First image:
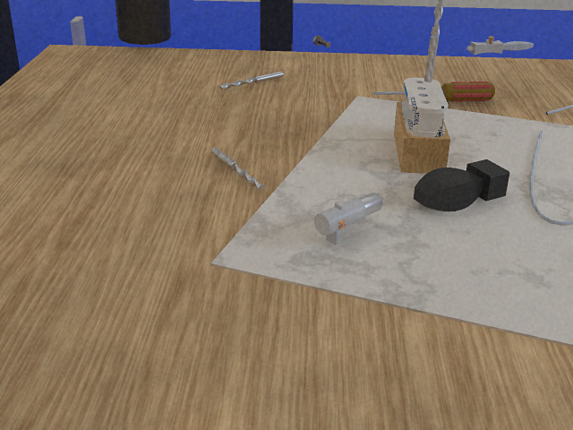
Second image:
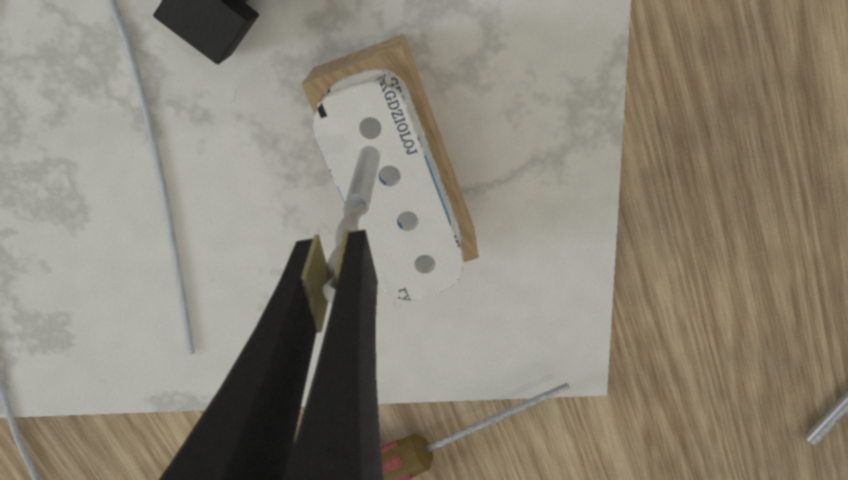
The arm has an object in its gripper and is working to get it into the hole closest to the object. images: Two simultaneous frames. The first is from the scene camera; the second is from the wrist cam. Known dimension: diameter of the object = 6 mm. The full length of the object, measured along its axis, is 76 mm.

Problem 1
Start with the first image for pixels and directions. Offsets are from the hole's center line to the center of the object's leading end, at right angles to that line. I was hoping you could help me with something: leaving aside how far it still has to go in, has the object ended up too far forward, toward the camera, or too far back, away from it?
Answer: back

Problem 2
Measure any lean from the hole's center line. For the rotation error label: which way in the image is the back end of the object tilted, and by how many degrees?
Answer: Right, 2°

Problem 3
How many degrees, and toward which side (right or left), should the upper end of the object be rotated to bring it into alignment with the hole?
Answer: 2° to the left

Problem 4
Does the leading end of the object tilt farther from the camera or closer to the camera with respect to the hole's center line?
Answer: closer

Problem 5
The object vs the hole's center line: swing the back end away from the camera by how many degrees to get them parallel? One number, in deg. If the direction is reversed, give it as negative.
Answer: -3
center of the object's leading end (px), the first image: (427, 81)
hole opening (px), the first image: (425, 102)
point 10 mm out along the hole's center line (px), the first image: (427, 89)
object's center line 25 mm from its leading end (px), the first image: (433, 48)
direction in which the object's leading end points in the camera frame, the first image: [-0.06, 0.90, 0.43]
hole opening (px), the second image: (370, 128)
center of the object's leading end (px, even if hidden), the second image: (369, 155)
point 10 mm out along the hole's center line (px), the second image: (367, 137)
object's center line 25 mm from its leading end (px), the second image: (360, 190)
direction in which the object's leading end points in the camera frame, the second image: [0.03, -0.46, 0.89]
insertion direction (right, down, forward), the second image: [0.00, -0.40, 0.92]
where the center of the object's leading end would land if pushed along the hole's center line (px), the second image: (373, 140)
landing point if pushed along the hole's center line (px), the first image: (425, 100)

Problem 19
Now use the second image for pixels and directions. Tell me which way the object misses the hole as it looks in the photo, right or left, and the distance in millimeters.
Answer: Right, 1.7 millimeters

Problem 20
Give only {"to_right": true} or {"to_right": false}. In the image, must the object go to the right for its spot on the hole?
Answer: {"to_right": false}
